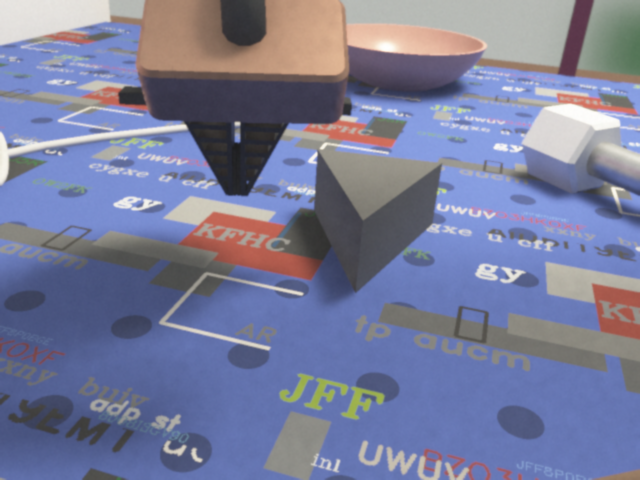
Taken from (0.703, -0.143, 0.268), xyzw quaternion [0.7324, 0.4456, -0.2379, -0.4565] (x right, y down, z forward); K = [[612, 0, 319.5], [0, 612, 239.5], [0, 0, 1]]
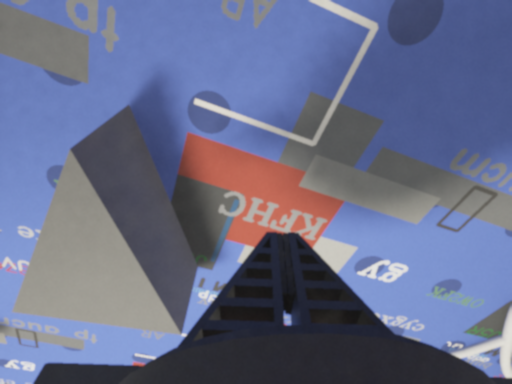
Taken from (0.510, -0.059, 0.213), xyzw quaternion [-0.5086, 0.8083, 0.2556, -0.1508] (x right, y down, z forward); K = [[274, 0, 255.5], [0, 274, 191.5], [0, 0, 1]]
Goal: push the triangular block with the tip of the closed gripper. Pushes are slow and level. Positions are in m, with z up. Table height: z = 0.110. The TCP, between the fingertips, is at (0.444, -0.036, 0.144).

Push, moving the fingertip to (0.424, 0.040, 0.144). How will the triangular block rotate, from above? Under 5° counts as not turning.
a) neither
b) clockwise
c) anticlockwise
b
